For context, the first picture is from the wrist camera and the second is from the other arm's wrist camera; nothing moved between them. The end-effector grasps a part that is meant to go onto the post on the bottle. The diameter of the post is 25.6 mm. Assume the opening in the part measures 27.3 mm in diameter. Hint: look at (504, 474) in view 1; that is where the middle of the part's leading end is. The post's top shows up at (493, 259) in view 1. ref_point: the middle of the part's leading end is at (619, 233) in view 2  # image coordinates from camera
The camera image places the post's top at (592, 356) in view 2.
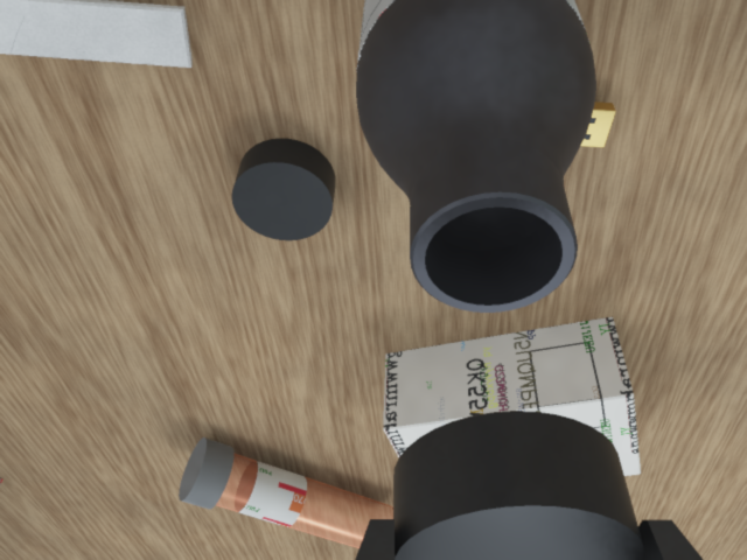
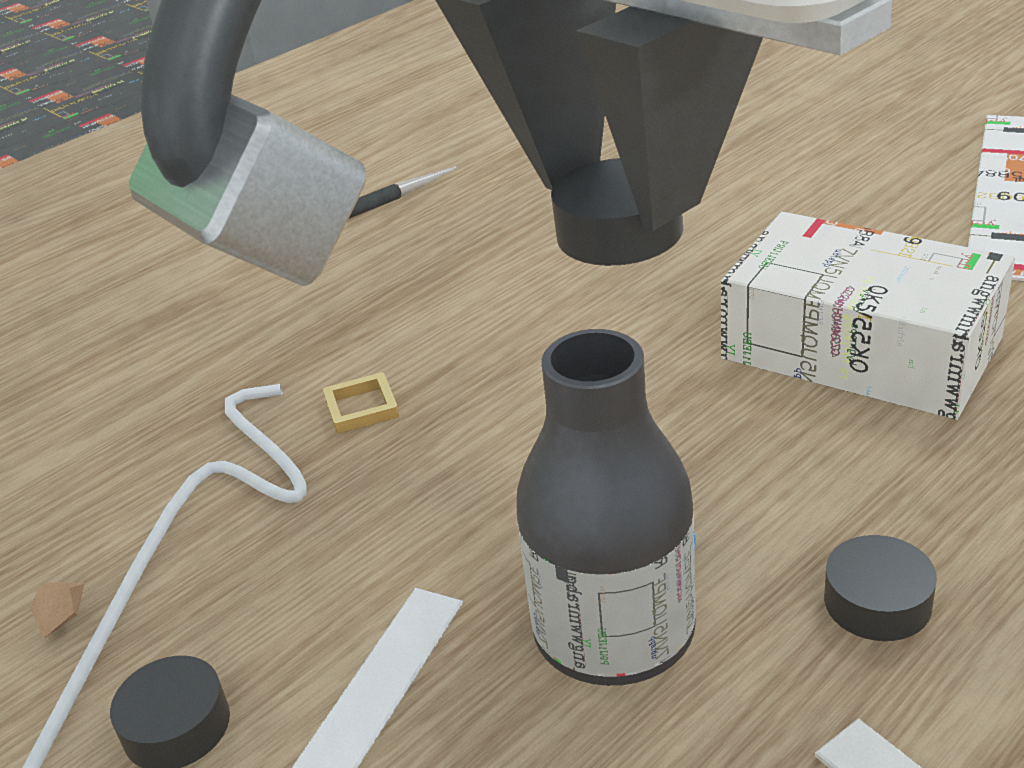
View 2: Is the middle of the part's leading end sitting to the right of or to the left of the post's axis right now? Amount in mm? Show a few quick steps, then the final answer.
Leading end at (619, 233), post at (592, 356)
Gap along the axis ≈ 29.4 mm
Pushed straight on, it lands at (625, 334)
Its miss has a component of 34.8 px to the right
Scale that way ≈ 3.99 px/mm
Offset = 34.8 / 3.99 = 8.7 mm
Answer: 8.7 mm right
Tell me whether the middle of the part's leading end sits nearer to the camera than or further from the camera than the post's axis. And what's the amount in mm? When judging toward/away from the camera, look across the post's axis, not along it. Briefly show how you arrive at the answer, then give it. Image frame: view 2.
View 2: leading end at (619, 233), post at (592, 356)
View 1: leading end at (504, 474), post at (493, 259)
Let g be the gap along the axis, d the offset away from view 2's camera, and s the offset to the right in view 2
s ≈ 8.7 mm
In view 2 it looks 28.8 mm out along the axis: 0.82 g + 0.58 d - 0.01 s = 28.8
In view 1 it looks -1.8 mm across the axis (right is positive): 0.6 d - 0.8 s = -1.8
Solving: g = 29.1 mm, d = 8.6 mm
Answer: 8.6 mm further
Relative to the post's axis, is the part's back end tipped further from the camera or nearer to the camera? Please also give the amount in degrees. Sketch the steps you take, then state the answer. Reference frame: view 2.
If it were straight, the part would be seen about 60° from end-on
It's seen about 61° from end-on
Its back end leans 61 - 60 = 1° further from the camera, so its leading end points nearer to the camera
Answer: 1 degree further
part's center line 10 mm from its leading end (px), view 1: (514, 546)
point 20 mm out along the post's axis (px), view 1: (505, 363)
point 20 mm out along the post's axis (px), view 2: (586, 288)
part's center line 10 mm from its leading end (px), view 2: (616, 196)
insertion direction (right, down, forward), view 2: [0.10, 0.80, 0.59]
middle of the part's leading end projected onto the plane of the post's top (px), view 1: (488, 312)
